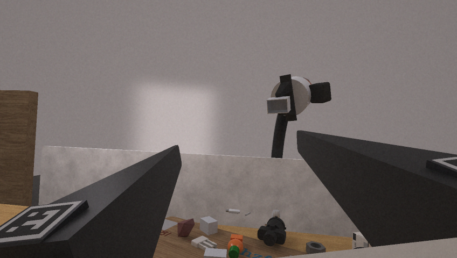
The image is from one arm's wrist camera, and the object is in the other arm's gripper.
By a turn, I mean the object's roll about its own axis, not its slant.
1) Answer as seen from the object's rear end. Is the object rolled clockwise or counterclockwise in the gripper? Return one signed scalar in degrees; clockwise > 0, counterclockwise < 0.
-4.6
